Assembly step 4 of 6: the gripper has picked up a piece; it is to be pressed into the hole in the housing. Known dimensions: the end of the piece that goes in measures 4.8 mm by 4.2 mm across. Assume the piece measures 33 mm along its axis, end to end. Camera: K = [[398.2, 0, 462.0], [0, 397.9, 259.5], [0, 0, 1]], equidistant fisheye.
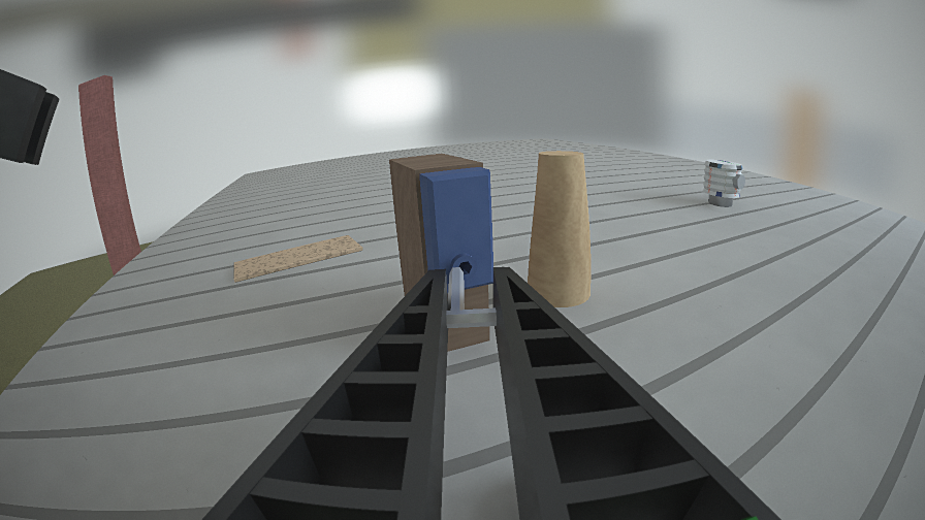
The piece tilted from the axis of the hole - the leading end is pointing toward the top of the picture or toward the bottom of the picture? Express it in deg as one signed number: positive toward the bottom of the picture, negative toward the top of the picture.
-2.2

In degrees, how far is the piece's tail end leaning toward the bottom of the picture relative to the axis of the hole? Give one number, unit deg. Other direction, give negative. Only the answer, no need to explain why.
+2.2

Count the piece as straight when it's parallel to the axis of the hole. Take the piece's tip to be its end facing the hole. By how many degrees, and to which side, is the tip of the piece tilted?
20.6° to the right

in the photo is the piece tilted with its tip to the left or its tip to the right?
right
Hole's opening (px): [464, 268]
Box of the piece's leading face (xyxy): [449, 266, 463, 278]
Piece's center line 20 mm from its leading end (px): [456, 300]
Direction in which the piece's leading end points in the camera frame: [-0.01, -0.37, 0.93]
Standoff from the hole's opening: 2.0 mm
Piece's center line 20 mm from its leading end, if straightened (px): [479, 296]
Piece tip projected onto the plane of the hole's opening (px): [454, 270]
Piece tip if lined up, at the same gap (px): [467, 270]
